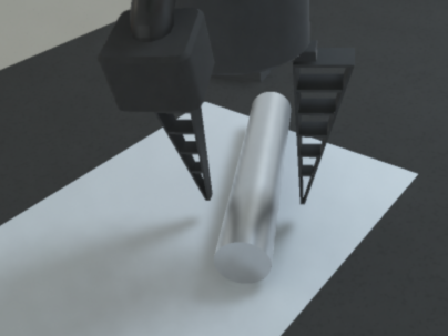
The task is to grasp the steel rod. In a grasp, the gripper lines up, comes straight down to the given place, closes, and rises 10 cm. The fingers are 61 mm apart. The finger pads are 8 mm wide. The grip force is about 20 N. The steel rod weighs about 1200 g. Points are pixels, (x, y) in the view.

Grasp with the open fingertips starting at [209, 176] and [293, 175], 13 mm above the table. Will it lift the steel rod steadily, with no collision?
Yes.
